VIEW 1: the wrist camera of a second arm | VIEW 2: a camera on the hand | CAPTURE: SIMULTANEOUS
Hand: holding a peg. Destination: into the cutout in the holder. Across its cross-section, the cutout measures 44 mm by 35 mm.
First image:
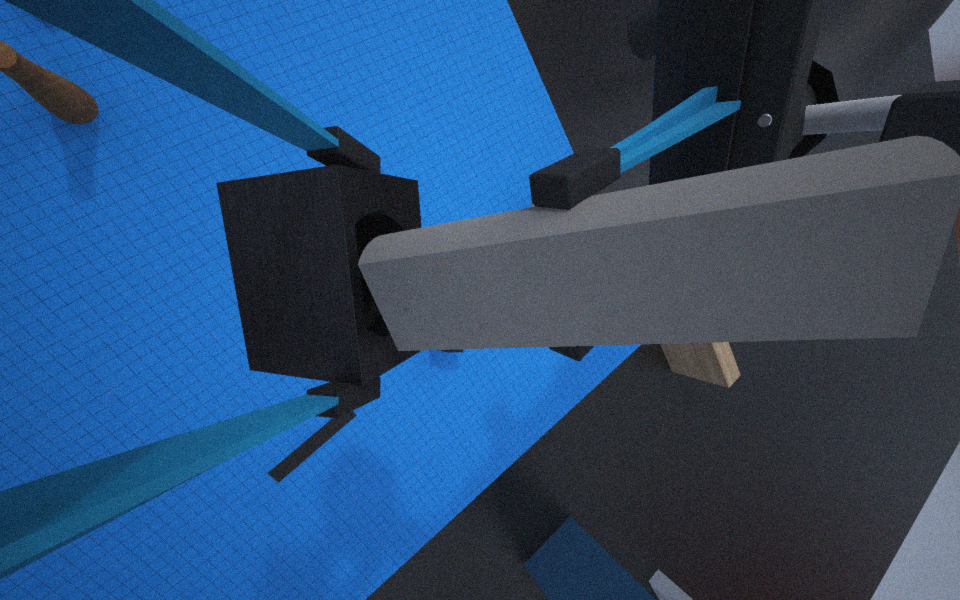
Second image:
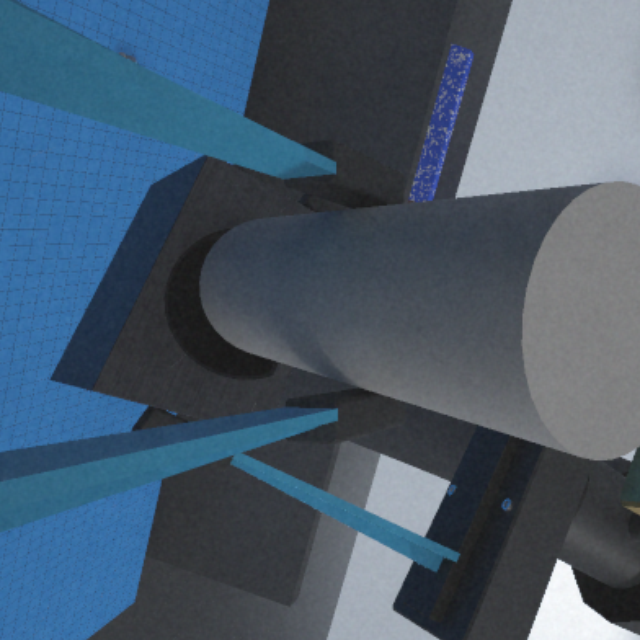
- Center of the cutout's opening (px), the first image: (386, 274)
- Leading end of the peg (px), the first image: (396, 292)
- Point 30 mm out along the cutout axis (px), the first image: (460, 274)
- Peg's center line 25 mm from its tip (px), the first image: (458, 286)
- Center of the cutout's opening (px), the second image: (252, 303)
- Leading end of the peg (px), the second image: (277, 287)
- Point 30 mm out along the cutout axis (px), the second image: (298, 299)
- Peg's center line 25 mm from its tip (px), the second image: (313, 291)
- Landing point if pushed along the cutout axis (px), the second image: (269, 288)
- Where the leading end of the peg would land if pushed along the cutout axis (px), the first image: (383, 292)

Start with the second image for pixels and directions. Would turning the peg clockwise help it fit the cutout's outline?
Yes.

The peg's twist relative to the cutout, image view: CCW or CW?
CCW

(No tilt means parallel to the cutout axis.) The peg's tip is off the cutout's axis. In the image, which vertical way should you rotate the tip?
Down

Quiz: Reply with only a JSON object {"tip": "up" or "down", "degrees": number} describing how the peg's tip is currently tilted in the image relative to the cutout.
{"tip": "up", "degrees": 5}

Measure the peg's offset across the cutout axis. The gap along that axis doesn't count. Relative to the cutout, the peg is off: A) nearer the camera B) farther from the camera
B

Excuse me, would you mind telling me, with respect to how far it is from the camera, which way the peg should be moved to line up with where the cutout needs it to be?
Nearer the camera

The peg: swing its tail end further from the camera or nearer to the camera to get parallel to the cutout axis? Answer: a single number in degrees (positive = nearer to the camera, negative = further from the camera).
-3
